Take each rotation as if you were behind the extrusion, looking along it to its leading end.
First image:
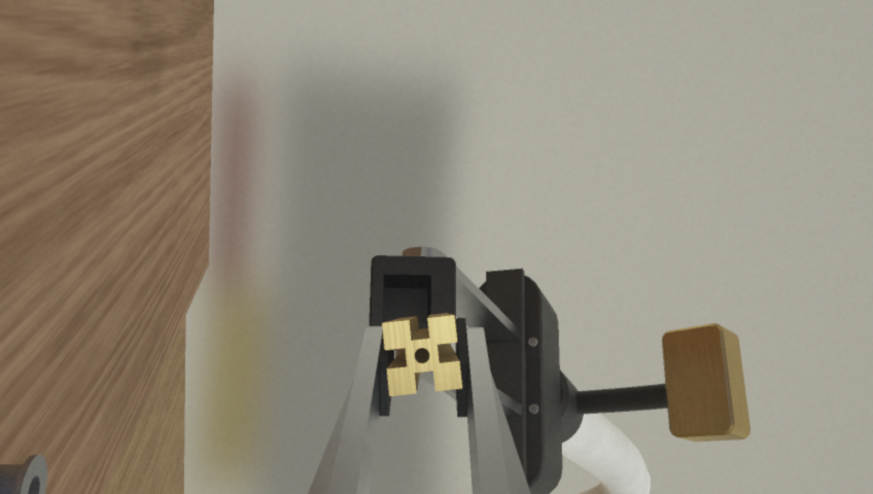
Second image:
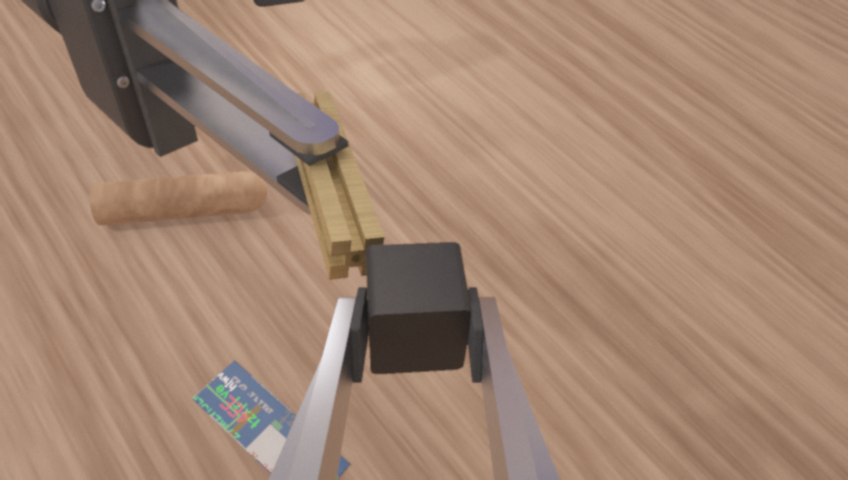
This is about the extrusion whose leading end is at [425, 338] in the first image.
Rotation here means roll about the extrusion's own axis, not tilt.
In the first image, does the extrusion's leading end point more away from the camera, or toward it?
away
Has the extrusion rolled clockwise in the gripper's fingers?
no
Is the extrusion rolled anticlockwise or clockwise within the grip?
anticlockwise
